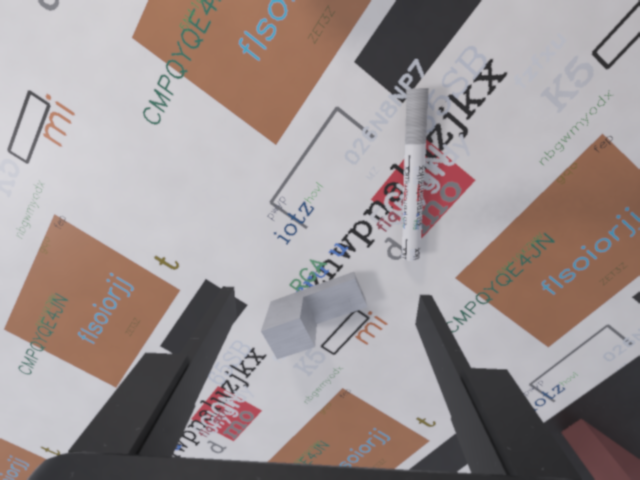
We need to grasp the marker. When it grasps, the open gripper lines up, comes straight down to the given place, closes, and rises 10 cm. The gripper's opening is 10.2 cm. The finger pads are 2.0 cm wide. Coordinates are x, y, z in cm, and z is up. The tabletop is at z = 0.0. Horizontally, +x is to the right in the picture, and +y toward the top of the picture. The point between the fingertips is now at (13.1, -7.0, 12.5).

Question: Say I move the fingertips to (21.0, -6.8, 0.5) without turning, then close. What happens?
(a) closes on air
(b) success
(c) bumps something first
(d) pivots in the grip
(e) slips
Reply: b

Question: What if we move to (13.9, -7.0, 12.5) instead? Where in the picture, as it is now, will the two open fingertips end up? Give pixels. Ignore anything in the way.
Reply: (249, 301) and (431, 309)
